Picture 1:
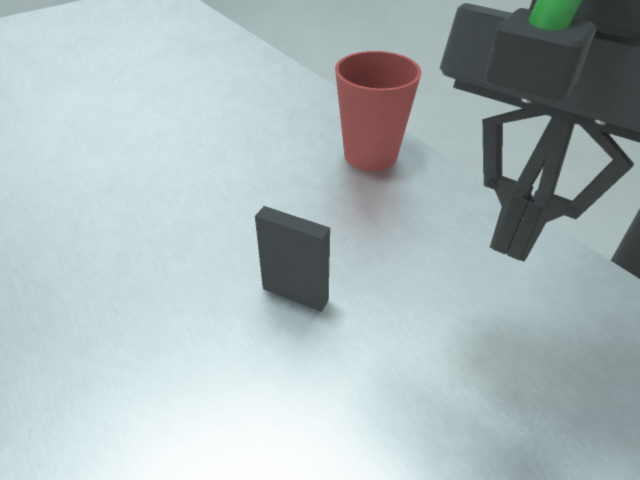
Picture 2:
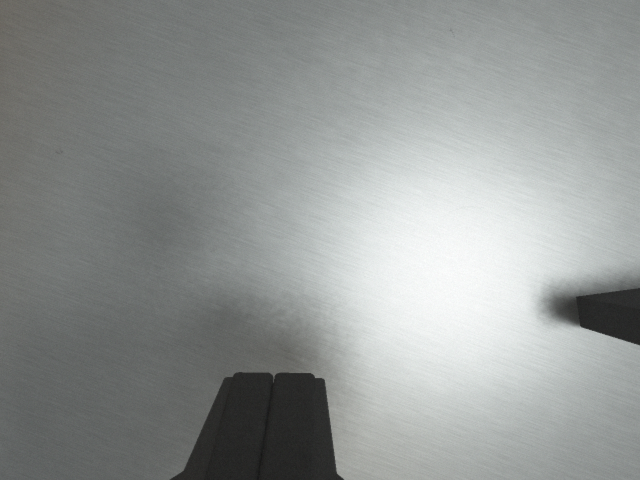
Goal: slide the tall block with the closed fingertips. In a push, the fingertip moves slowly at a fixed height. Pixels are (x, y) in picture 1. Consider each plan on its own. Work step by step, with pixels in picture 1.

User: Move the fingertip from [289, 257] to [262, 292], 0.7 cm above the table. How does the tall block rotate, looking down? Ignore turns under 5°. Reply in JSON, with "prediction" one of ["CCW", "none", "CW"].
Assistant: Center of mass: [293, 260]
Looking along the push, its line passes 2.2 cm right of the center of mass.
Pushing on the right turns it counterclockwise.
Answer: {"prediction": "CCW"}

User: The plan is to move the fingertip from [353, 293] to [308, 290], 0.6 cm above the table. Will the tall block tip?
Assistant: Center of mass: [293, 260]
The push is 0.6 cm up, and the edge of the base is 0.8 cm past the center of mass.
Tipping takes table friction over about 1.3, and most tables have less.
Answer: No.
